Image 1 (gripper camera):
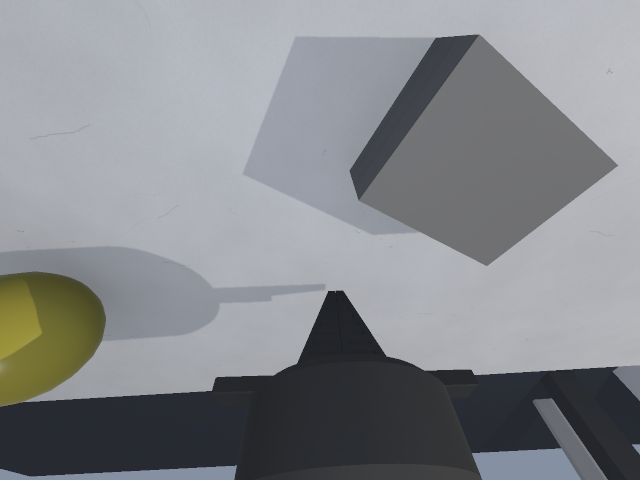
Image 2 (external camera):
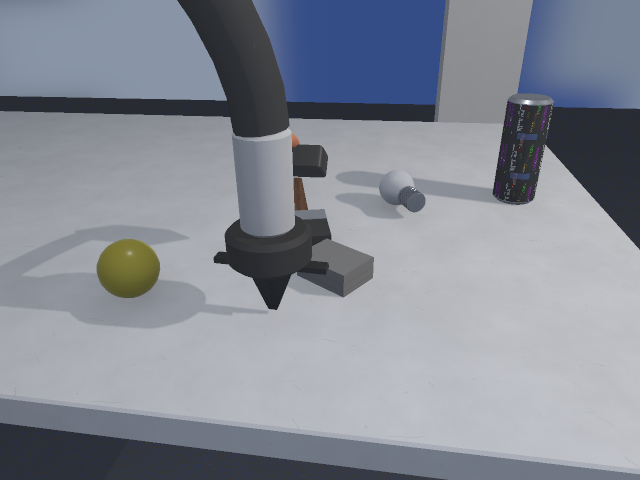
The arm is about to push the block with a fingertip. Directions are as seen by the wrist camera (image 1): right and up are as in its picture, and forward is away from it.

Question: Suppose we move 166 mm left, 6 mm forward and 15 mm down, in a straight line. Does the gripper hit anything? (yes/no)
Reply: yes

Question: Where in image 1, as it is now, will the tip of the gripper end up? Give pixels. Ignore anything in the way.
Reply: (34, 318)

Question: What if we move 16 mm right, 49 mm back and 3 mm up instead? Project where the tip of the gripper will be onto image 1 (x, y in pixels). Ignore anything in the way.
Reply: (391, 317)
